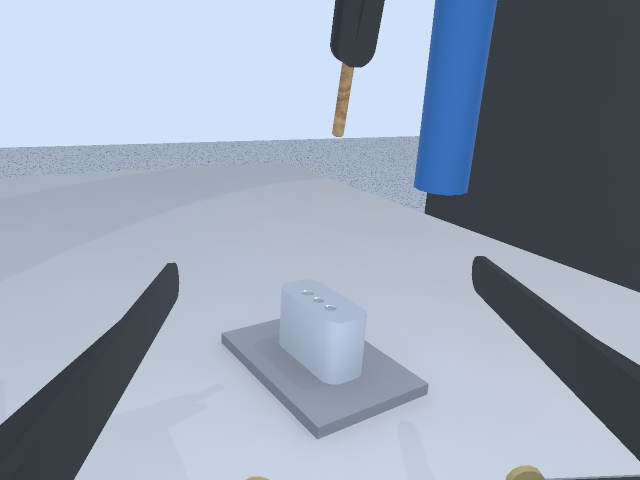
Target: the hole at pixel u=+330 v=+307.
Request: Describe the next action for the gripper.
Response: Swing the held peg's tail end 4.5° left and 12.6° farther from the camera, pivoting on its tip. Move the held peg 2.1 mm right and 3.3 mm closer to the camera. Then slide it straight in.

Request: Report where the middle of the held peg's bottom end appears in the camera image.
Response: (337, 135)

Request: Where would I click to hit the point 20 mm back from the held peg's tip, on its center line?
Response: (345, 82)

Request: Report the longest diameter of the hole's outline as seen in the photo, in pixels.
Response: 11 px

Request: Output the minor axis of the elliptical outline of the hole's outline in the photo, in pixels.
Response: 5 px

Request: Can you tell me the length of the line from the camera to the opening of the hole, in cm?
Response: 22.3 cm

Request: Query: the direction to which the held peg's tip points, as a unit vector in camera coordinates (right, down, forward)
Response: [-0.13, 0.85, 0.51]

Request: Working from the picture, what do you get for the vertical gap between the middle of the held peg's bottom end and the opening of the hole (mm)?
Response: 69.2 mm

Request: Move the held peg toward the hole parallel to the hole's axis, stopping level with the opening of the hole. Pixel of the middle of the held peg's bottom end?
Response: (325, 304)

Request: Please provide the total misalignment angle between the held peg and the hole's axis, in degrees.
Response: 13.4°
